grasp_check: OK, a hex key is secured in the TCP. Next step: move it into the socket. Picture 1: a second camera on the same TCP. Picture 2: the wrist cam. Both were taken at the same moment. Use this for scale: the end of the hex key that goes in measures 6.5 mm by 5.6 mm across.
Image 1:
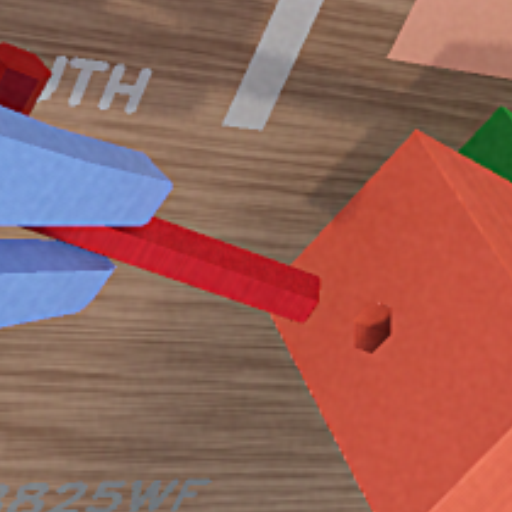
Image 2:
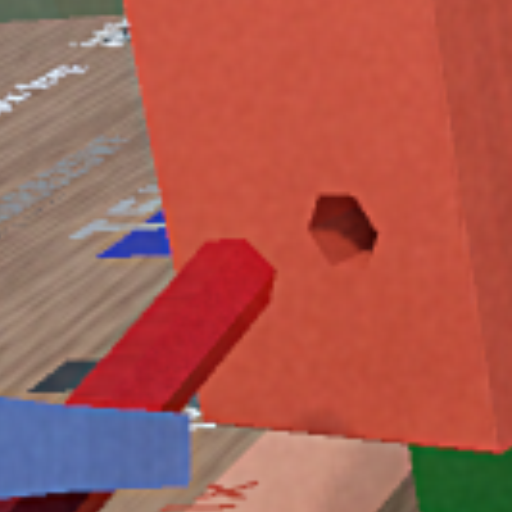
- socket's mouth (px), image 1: (372, 326)
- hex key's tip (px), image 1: (308, 299)
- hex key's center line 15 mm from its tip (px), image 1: (190, 257)
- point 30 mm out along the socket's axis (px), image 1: (184, 249)
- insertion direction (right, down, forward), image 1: [0.56, 0.32, 0.76]
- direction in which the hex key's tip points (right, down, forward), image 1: [0.77, 0.33, 0.55]
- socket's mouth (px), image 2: (342, 231)
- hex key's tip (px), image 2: (240, 269)
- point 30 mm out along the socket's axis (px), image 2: (75, 356)
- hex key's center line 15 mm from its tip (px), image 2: (147, 379)
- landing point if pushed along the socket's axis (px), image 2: (337, 224)
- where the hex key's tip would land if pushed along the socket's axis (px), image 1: (376, 327)
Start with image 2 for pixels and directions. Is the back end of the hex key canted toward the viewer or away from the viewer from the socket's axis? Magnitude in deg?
toward, 4.8°
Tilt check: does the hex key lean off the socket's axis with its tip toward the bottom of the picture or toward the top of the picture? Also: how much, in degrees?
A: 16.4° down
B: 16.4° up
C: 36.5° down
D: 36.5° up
B
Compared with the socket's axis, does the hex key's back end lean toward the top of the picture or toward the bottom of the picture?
down
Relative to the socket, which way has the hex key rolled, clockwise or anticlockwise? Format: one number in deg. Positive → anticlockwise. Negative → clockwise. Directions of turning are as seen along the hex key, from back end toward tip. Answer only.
2.5
